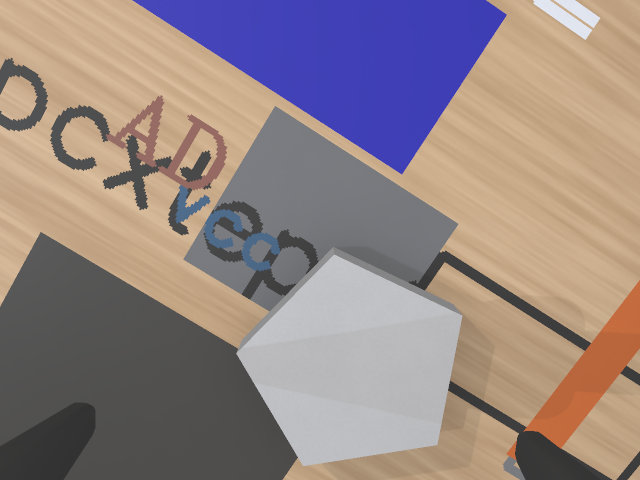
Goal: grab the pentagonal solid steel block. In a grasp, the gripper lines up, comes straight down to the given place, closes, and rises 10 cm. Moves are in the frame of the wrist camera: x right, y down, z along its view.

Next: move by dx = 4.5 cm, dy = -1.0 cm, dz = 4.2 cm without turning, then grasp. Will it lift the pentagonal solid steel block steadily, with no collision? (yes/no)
no
